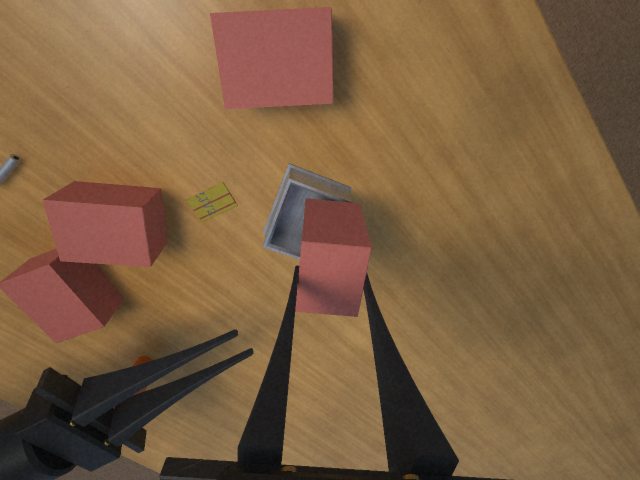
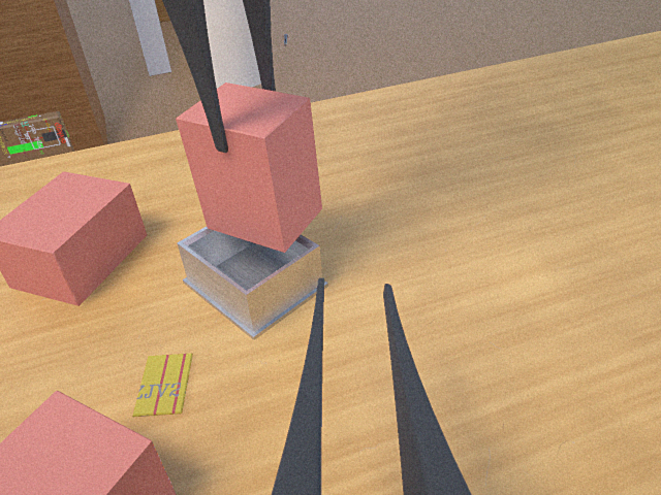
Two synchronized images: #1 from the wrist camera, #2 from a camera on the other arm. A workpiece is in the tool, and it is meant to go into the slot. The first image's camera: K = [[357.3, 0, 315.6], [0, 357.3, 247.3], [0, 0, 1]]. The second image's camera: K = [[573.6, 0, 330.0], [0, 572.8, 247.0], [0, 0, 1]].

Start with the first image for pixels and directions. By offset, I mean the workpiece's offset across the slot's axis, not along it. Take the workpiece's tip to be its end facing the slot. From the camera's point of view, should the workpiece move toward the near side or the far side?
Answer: Toward the near side.
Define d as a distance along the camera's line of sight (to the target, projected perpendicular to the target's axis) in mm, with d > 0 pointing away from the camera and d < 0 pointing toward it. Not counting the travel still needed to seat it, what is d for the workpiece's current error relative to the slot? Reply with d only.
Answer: 3.8
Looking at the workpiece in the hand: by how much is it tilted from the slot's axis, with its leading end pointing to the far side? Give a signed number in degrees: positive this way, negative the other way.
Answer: 0.9
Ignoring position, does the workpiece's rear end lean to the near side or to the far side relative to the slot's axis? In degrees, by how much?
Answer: 0.9 deg to the near side
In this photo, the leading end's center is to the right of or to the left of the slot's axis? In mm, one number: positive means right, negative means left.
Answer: 16.4
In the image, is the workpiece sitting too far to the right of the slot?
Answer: Yes
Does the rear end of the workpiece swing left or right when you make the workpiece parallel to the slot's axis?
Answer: Right
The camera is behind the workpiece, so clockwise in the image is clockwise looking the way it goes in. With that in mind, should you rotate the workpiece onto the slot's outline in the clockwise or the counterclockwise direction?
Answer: Rotate it in the clockwise direction.
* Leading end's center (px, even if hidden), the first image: (328, 231)
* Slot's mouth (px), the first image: (306, 225)
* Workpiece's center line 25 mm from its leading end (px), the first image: (329, 247)
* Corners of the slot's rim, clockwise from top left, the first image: (292, 185), (344, 205), (318, 260), (269, 244)
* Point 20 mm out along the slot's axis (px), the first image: (306, 237)
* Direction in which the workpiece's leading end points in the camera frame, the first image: [0.01, -0.48, 0.88]
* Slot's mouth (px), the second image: (247, 244)
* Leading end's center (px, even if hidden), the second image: (265, 219)
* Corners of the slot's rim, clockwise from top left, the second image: (187, 242), (247, 208), (308, 246), (247, 286)
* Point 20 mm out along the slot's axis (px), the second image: (241, 213)
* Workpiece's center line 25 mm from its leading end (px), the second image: (257, 180)
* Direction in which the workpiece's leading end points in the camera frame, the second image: [0.08, 0.75, 0.66]
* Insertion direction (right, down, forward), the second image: [0.05, 0.77, 0.64]
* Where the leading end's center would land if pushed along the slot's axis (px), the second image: (266, 226)
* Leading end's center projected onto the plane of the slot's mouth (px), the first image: (328, 228)
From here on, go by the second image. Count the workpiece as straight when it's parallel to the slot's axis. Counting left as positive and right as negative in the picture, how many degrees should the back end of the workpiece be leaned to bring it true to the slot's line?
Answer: -1.8°
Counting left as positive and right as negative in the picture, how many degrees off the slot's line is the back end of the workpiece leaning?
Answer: 1.8°
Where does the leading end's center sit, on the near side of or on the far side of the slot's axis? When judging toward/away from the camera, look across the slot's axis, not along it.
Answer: Far side
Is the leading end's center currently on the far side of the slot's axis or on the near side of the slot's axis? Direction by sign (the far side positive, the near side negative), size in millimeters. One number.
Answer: 12.2
